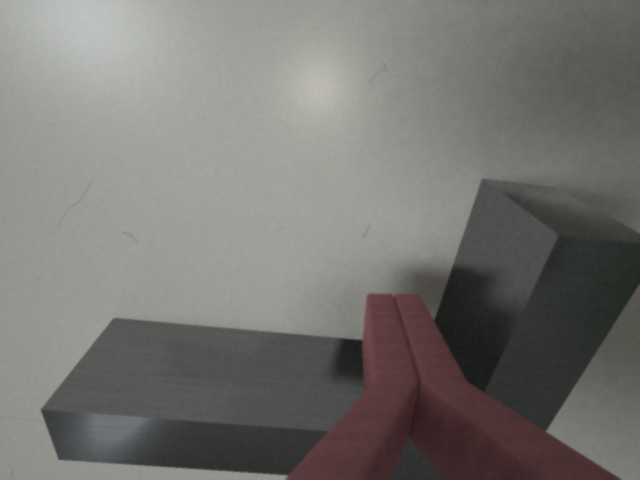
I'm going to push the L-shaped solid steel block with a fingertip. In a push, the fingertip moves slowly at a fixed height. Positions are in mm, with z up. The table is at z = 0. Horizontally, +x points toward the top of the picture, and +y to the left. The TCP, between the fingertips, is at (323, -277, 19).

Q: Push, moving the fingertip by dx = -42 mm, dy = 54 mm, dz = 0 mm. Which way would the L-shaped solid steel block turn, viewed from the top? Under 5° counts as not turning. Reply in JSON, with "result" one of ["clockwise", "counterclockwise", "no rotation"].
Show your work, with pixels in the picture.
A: The push goes from (390, 321) to (204, 427).
In the picture, it goes mostly left.
The center of mass is at (359, 372). Projected to the push's height, it's at (360, 379).
The push's line passes above the center of mass.
Pushing left, above the center of mass, turns it counterclockwise.
Answer: {"result": "counterclockwise"}
